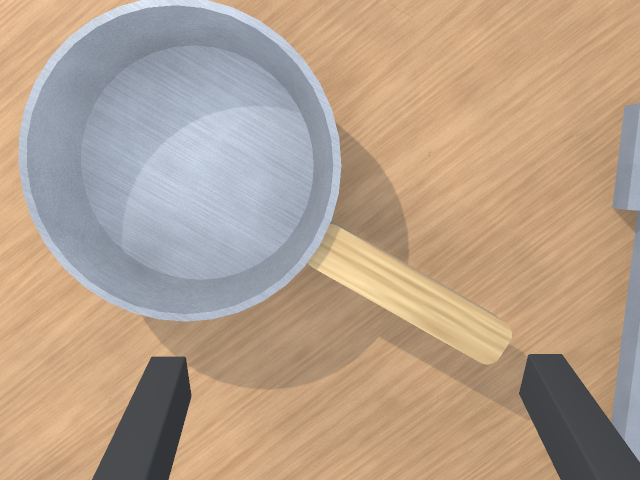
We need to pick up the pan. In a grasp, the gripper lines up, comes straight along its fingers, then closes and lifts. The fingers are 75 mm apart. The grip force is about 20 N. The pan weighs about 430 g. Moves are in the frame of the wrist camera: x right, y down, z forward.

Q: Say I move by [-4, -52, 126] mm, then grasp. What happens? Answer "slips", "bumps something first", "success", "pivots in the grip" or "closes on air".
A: pivots in the grip
